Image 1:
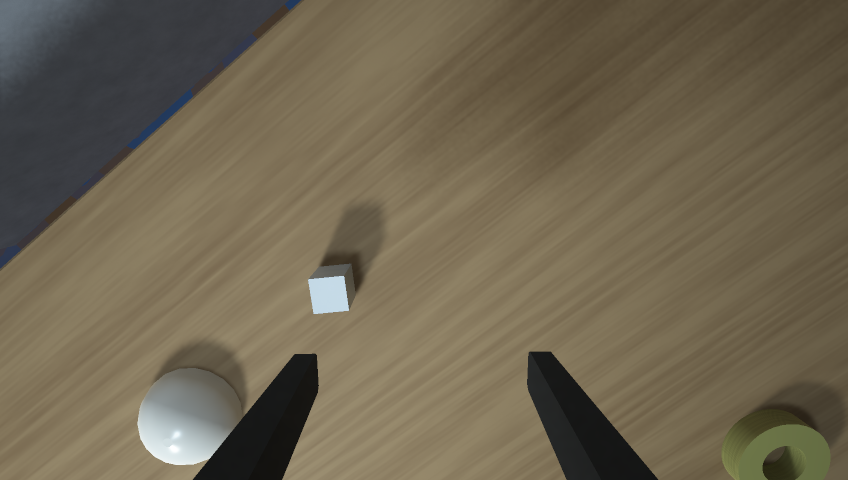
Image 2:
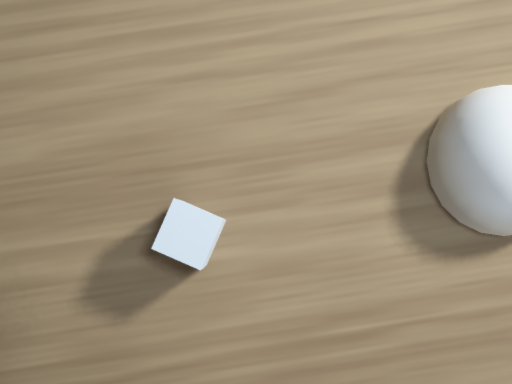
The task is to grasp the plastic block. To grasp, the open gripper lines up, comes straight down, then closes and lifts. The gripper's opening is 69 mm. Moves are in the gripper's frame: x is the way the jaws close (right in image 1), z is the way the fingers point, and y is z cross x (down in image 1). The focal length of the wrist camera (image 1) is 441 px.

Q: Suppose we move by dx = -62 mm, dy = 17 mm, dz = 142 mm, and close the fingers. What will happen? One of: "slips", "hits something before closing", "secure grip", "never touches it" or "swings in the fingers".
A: secure grip

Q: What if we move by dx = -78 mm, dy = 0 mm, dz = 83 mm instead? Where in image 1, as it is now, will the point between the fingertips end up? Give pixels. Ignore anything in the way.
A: (268, 291)

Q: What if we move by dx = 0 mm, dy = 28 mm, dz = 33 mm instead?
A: (424, 393)
